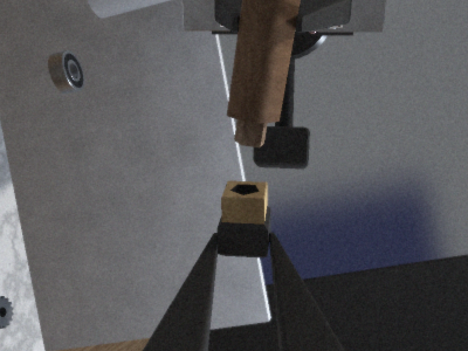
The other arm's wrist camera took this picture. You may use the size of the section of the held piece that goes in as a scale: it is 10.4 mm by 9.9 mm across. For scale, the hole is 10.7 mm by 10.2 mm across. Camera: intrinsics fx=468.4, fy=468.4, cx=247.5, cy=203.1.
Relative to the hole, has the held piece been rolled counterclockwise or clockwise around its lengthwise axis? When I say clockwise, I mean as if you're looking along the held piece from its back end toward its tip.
Clockwise
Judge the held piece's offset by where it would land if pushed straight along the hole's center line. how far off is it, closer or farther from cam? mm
closer, 4.2 mm
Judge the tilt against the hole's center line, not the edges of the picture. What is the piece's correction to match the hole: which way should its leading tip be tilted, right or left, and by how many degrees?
Right, 9 degrees
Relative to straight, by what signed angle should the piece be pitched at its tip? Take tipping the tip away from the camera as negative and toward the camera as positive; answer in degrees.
-5°
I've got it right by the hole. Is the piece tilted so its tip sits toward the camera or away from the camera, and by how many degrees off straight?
Tip toward the camera, 5°
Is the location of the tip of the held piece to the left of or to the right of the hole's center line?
Right
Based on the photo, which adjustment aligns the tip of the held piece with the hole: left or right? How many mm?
Left, 1.5 mm
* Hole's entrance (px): [245, 189]
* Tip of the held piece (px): [249, 143]
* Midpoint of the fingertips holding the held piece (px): [266, 24]
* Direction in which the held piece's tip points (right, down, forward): [-0.15, 0.93, 0.33]
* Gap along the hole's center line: 18.5 mm
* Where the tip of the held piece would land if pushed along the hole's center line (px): [249, 193]
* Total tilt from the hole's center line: 10°
